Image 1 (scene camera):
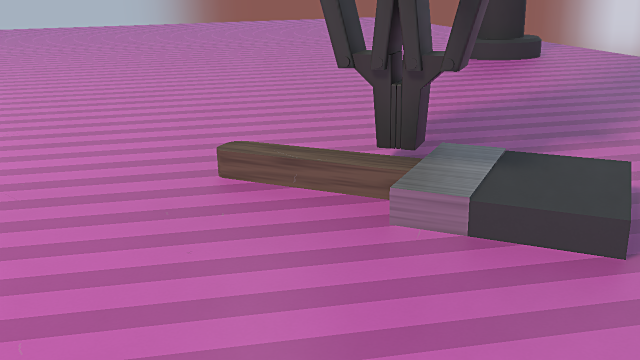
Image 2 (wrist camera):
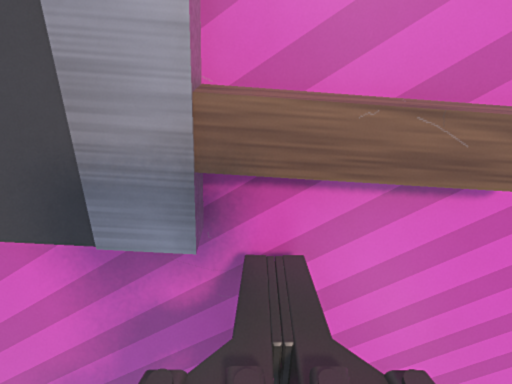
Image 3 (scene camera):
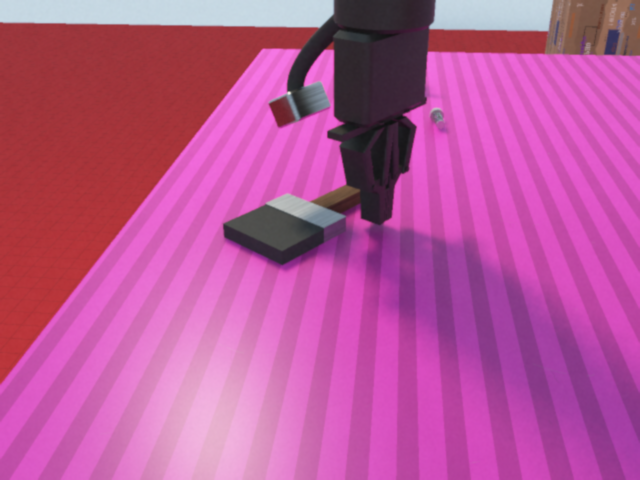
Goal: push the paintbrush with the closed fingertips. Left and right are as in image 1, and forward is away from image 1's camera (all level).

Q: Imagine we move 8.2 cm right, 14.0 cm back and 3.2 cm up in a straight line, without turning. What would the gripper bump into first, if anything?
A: The paintbrush
